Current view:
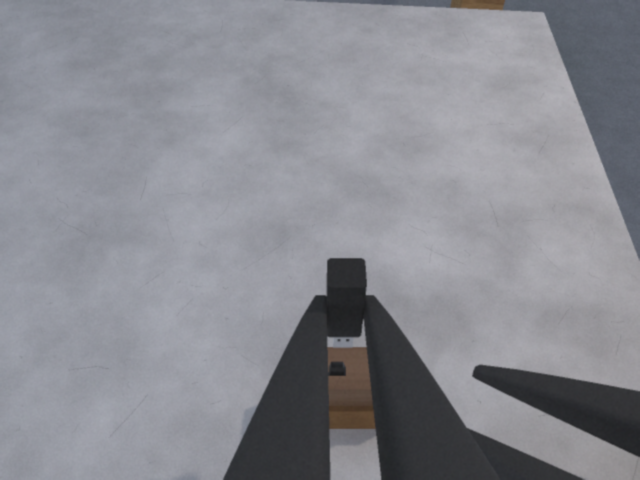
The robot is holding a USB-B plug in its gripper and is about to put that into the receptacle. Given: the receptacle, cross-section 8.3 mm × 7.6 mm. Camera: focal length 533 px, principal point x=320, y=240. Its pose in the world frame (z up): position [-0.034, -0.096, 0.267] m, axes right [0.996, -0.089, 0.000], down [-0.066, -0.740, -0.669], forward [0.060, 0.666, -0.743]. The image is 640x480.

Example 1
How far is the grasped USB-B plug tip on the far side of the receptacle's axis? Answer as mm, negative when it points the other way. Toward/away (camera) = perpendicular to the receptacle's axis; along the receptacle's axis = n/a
-7
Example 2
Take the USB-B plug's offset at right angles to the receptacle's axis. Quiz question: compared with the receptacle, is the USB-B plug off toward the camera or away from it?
Toward it
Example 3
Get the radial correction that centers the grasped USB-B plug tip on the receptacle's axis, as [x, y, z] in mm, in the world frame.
[-0.6, 7.0, 0.0]
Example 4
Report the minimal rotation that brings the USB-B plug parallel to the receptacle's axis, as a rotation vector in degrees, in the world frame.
[0, 0, 0]
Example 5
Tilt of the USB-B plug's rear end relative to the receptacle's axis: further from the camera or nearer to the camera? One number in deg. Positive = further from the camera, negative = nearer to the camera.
0
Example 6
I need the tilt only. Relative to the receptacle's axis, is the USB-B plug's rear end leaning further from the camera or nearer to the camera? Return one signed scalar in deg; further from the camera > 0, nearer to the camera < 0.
0
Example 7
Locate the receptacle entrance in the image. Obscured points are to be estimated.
x=337, y=368
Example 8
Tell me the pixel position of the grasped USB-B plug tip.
x=342, y=340
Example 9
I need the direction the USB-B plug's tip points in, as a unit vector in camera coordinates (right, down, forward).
[0.00, 0.67, 0.74]
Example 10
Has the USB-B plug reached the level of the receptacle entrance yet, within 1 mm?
no
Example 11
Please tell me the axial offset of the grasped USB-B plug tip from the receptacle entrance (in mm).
37 mm
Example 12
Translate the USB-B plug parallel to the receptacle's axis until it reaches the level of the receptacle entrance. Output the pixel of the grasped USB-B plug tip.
x=340, y=382
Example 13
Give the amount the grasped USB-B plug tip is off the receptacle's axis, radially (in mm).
7 mm
